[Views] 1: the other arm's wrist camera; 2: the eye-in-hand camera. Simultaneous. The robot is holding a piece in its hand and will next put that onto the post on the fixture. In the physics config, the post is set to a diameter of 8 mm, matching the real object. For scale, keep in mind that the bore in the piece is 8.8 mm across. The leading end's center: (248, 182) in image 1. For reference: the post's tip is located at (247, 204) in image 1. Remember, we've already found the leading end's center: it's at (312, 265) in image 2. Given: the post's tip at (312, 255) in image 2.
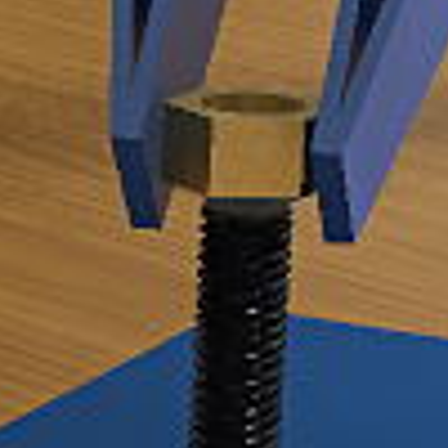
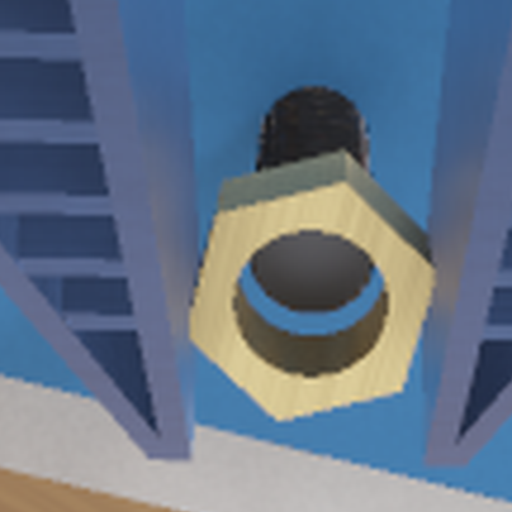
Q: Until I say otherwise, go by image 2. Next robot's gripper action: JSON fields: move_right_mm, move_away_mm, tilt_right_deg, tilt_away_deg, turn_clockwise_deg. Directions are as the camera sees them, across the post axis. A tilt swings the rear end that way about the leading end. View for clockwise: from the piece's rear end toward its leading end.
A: {"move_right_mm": 0.0, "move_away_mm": 0.0, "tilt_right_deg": 0, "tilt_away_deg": 0, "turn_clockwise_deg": 0}
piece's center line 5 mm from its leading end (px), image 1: (252, 124)
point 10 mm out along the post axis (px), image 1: (254, 88)
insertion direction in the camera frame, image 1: [-0.08, 0.99, 0.11]
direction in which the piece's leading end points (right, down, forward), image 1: [-0.08, 0.99, 0.11]
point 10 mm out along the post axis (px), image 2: (311, 312)
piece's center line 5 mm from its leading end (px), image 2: (311, 293)
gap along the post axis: 1.9 mm
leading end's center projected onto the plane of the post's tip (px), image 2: (312, 255)
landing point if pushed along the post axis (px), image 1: (247, 204)
